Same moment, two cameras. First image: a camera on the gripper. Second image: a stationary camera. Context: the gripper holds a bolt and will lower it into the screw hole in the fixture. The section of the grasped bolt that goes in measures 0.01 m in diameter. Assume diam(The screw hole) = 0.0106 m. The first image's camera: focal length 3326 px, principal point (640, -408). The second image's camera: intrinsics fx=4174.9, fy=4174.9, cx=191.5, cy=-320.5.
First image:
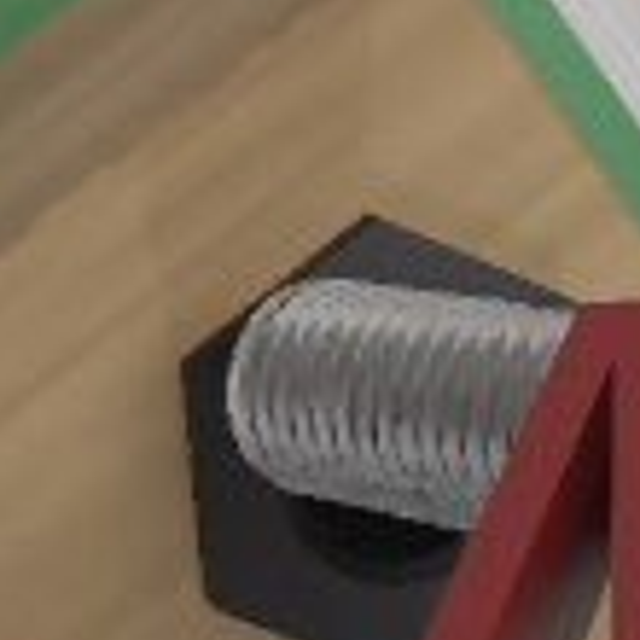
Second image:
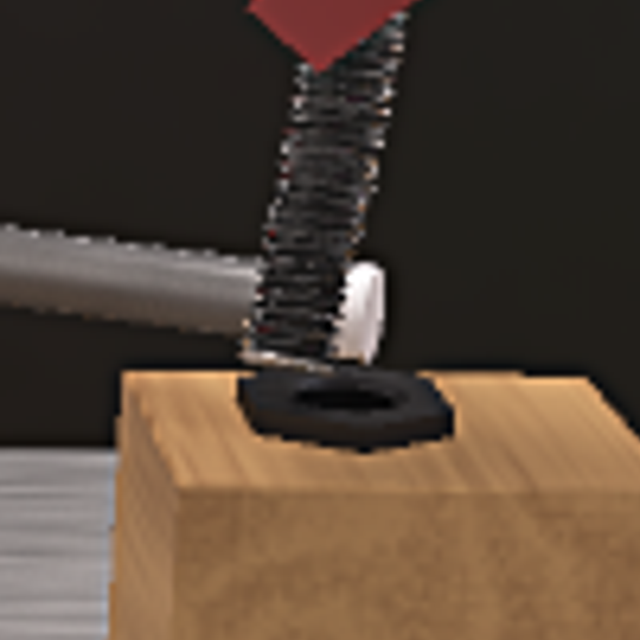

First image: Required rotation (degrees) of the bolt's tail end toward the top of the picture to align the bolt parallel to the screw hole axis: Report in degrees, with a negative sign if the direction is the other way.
-1

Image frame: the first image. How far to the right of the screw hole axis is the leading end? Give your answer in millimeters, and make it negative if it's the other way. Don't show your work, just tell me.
-5.3

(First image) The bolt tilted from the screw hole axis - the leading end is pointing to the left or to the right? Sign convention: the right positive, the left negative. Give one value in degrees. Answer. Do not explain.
-22

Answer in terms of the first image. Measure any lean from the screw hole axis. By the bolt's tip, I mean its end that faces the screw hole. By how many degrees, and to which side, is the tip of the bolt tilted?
22° to the left

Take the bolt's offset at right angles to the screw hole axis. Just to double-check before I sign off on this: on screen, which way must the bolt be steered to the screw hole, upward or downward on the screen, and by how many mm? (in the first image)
Downward, 4.1 mm

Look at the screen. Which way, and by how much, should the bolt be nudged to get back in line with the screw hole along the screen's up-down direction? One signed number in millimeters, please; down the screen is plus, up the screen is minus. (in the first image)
+4.1 mm

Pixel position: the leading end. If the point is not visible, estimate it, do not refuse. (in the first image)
(309, 383)

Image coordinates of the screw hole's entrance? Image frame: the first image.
(403, 454)

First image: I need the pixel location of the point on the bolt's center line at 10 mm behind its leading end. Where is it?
(437, 406)

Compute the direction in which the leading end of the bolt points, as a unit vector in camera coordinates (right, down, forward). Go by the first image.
[-0.64, 0.08, 0.76]

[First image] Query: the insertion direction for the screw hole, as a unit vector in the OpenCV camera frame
[-0.31, 0.07, 0.95]

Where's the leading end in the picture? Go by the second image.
(285, 368)

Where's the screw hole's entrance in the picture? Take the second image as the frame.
(345, 392)

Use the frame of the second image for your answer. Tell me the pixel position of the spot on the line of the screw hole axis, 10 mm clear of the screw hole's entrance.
(351, 293)

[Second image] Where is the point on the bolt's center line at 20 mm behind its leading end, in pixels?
(327, 167)

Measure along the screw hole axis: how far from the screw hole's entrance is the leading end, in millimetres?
2.9 mm

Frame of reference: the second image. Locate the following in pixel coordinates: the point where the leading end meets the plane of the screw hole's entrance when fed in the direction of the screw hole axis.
(284, 397)

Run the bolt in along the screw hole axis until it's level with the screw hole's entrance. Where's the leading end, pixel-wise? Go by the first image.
(296, 373)

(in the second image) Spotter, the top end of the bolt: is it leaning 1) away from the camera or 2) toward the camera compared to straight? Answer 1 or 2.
1

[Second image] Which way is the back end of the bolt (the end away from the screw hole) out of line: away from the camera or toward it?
Away from the camera
